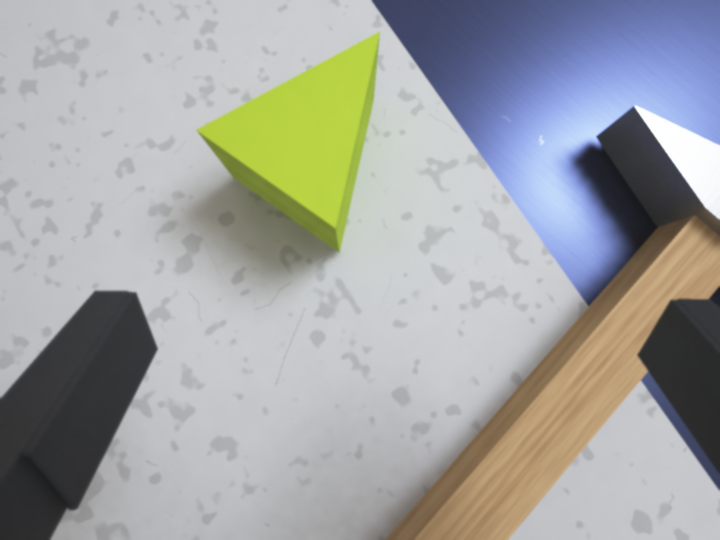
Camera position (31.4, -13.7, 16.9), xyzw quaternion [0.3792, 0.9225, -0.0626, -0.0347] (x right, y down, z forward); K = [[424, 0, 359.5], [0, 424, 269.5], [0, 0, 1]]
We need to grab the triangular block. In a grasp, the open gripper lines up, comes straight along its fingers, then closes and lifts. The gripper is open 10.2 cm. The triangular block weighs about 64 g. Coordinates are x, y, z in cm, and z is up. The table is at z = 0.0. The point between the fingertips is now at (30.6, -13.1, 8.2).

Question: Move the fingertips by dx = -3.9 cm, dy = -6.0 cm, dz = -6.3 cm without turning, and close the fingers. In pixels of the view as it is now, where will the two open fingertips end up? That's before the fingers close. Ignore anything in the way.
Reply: (202, 135) and (476, 140)

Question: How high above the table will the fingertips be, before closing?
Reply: 1.9 cm

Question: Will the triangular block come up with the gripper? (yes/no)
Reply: yes

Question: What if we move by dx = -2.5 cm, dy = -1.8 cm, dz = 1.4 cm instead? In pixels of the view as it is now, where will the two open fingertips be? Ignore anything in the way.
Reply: (149, 147) and (716, 158)
